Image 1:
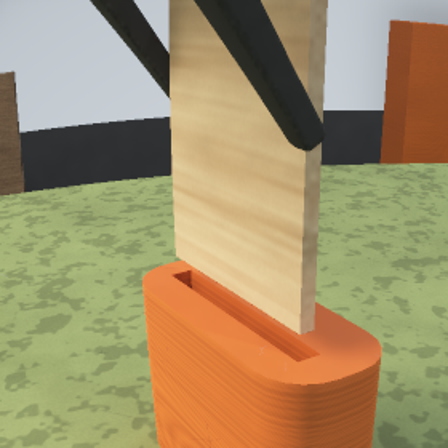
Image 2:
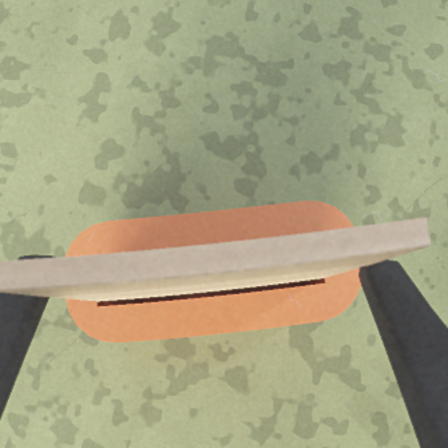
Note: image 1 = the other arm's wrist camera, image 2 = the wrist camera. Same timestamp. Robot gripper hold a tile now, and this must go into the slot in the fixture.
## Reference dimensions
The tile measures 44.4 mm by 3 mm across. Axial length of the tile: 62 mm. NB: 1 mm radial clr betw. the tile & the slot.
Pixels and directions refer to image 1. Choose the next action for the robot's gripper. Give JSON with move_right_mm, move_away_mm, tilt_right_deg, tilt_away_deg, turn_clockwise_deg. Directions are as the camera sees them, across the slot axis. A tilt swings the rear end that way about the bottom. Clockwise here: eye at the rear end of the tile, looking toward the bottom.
{"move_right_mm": 0.0, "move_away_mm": 0.0, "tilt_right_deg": 0, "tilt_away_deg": 0, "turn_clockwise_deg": 0}
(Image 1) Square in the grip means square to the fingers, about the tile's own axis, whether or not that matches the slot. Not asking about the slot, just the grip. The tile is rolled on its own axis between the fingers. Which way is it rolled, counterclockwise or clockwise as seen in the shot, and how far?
Counterclockwise, 7°
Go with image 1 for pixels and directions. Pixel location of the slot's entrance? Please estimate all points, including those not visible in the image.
[236, 309]
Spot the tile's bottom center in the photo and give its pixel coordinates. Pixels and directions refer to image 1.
[236, 289]
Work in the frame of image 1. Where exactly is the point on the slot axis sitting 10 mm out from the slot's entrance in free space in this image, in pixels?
[236, 261]
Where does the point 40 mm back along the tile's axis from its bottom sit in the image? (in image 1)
[235, 77]
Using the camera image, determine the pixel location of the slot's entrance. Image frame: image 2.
[210, 284]
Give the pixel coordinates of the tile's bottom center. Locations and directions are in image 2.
[210, 283]
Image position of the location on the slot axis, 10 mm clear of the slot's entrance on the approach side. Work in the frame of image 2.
[210, 282]
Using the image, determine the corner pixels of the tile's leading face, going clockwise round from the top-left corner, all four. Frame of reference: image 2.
[96, 286], [322, 262], [324, 277], [97, 301]
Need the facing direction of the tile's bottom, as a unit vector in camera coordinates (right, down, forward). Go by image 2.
[0.01, 0.29, 0.96]
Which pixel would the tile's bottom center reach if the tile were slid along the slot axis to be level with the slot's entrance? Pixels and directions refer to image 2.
[210, 284]
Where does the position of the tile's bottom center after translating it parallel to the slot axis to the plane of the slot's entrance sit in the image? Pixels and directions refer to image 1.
[236, 309]
